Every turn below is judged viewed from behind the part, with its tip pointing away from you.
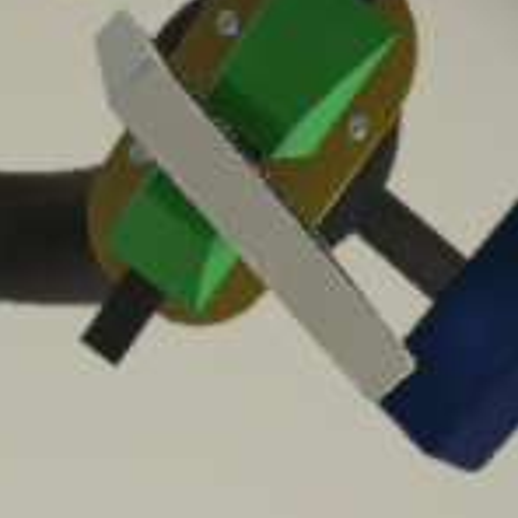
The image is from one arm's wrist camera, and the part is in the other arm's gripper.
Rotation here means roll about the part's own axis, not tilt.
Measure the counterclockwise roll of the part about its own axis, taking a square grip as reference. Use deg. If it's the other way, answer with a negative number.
+12

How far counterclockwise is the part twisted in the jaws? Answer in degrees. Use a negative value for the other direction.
+12
